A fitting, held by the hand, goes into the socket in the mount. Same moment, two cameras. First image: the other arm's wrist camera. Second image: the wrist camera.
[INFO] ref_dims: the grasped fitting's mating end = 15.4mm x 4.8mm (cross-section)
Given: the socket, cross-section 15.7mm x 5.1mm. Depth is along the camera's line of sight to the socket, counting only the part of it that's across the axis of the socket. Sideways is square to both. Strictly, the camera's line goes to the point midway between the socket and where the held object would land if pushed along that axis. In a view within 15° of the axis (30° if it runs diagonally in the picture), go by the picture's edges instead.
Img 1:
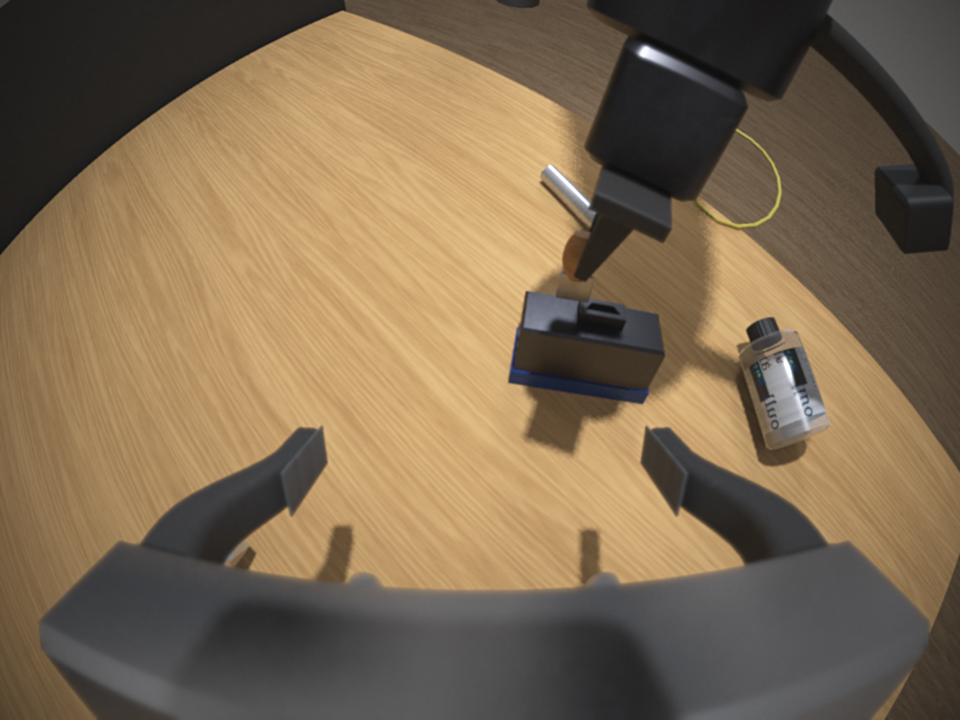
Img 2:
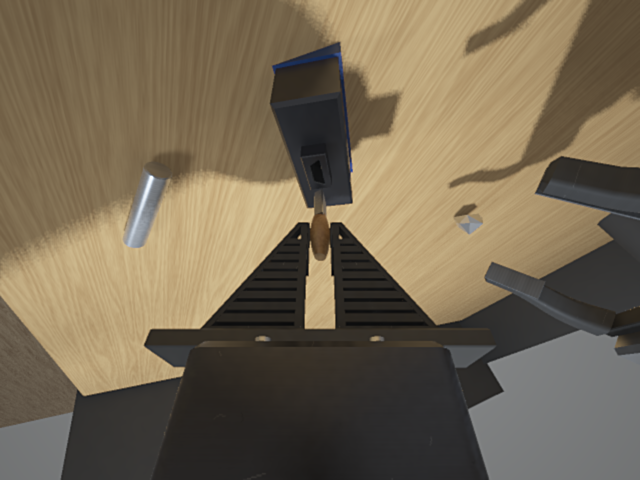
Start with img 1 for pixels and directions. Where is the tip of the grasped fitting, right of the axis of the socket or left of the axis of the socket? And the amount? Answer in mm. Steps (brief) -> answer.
Leading end at (572, 297), socket at (603, 308)
Gap along the axis ≈ 2.2 mm
Pushed straight in, it lands at (571, 300)
Its miss has a component of 32.8 px left
Scale that way ≈ 2.14 px/mm
Offset = 32.8 / 2.14 = 15.3 mm
=> left, 15.3 mm

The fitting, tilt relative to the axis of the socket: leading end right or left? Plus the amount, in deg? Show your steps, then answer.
Leading end at (572, 297)
30 mm back along its center line: (583, 243)
If it were straight, that would be at (585, 243)
The difference has a component of 2.9 px left
At about 2.39 px/mm, that's 2.9 / 2.39 = 1.2 mm
Its tail end leans asin(1.2 / 30) = 2° that way, so its leading end points right
=> right, 2 deg
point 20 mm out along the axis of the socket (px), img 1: (614, 274)
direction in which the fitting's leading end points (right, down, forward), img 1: [-0.02, 0.65, 0.76]
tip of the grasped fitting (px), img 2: (320, 198)
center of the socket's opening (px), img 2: (317, 173)
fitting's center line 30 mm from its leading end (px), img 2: (320, 248)
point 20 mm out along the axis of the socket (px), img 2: (316, 206)
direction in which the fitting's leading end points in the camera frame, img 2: [0.00, -0.88, 0.48]
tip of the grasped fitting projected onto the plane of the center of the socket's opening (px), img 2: (320, 194)

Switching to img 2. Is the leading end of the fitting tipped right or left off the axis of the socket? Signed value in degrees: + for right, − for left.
0

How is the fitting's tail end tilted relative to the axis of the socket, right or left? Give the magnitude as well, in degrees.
0 deg
